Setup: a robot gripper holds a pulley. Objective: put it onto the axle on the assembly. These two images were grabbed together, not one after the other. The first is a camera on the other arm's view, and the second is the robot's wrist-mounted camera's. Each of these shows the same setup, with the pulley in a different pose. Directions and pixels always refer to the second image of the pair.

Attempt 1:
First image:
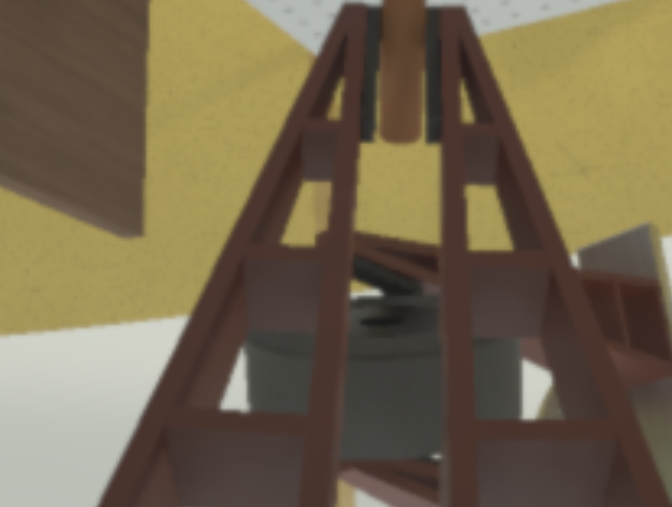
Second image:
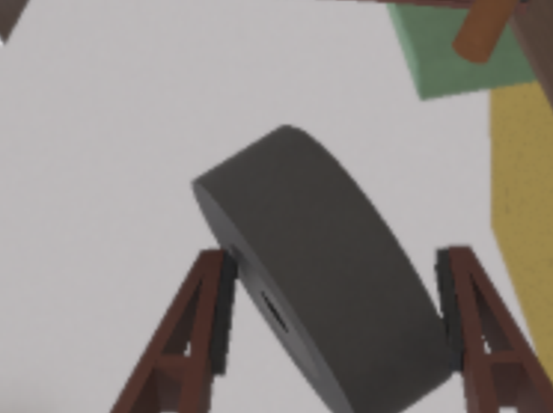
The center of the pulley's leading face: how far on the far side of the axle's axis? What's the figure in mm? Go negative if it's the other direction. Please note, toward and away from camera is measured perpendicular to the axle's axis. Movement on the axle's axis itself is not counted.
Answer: 2.1
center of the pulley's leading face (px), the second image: (366, 251)
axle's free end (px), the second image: (470, 52)
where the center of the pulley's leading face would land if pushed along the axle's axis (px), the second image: (467, 57)

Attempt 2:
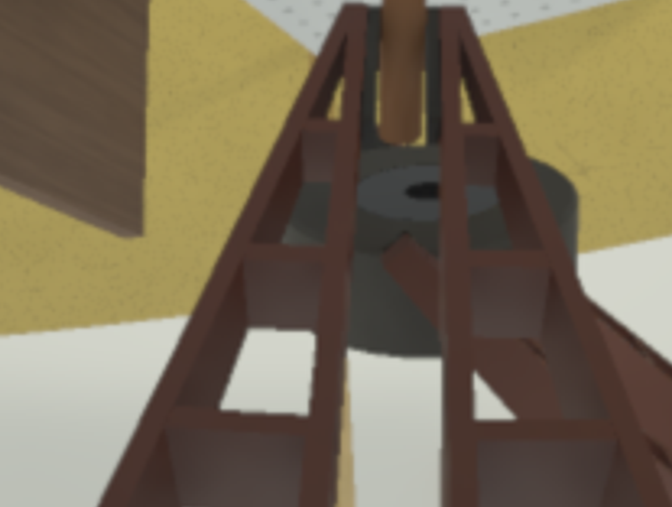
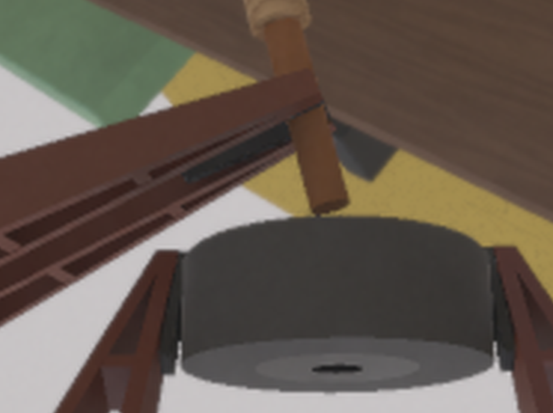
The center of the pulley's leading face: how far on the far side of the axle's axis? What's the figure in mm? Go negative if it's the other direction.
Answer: -4.2
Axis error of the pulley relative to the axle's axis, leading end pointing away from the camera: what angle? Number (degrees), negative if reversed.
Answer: 2
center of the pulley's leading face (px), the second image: (336, 260)
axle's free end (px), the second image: (330, 207)
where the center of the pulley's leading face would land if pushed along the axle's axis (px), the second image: (320, 200)
